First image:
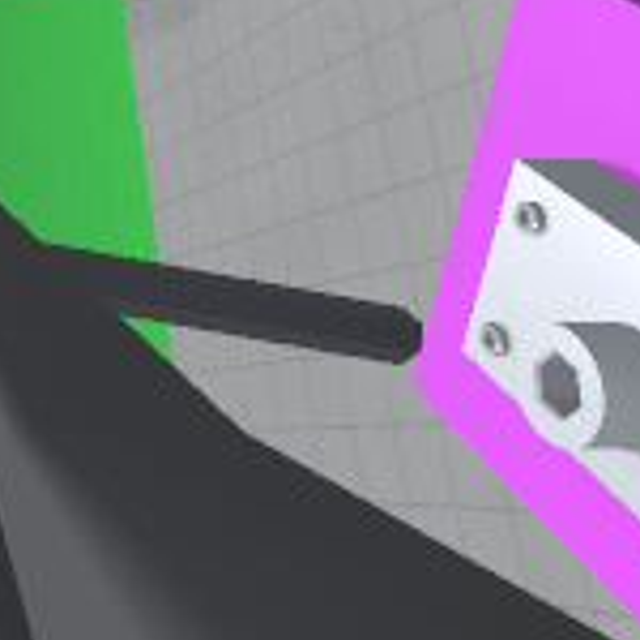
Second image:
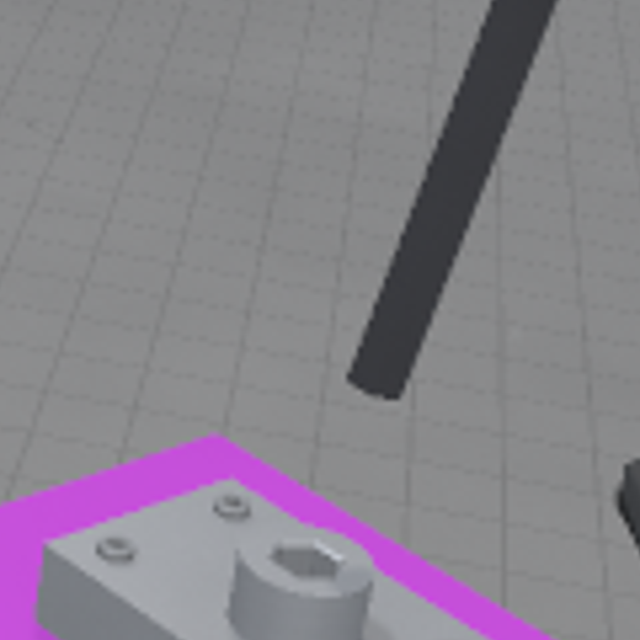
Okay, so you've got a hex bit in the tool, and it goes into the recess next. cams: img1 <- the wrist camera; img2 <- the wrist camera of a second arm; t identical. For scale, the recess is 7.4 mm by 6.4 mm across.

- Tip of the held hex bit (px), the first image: (405, 336)
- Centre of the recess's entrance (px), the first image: (556, 384)
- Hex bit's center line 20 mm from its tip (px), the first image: (244, 307)
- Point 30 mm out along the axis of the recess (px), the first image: (294, 383)
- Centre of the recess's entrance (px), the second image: (307, 559)
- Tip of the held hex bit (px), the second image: (374, 388)
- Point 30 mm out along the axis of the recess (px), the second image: (357, 300)
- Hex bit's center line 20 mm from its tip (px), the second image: (443, 210)
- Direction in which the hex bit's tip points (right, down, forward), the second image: [-0.29, 0.91, 0.31]
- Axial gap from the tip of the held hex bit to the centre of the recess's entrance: 18.3 mm
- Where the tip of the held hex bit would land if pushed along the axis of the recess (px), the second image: (343, 541)
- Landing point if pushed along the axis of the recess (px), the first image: (567, 337)
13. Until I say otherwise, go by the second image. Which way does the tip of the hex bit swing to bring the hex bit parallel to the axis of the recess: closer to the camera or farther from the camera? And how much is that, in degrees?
9° farther
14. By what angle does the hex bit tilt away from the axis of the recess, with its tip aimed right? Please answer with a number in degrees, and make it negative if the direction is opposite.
-9
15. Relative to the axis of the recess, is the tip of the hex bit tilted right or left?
Left
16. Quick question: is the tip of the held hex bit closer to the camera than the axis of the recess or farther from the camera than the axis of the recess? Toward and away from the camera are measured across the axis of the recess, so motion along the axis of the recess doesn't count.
Farther
